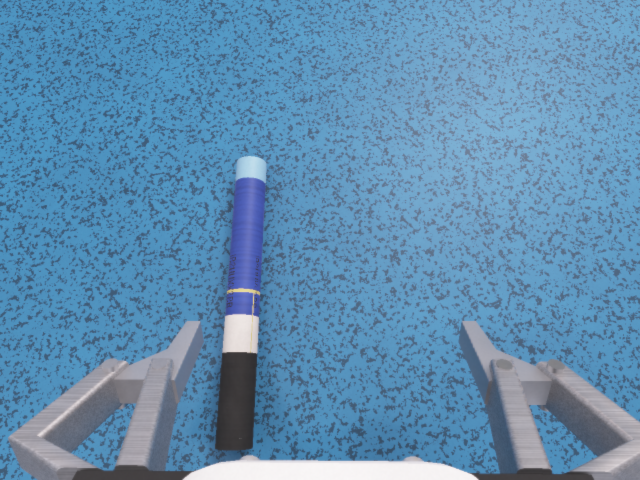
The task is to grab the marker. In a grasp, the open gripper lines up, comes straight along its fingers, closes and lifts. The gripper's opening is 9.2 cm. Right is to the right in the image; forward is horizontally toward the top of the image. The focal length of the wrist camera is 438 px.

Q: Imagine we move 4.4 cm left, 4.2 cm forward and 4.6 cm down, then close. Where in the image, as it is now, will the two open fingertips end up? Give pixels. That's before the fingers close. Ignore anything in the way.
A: [147, 258] and [334, 258]

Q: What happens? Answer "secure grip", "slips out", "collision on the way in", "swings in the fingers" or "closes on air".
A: secure grip
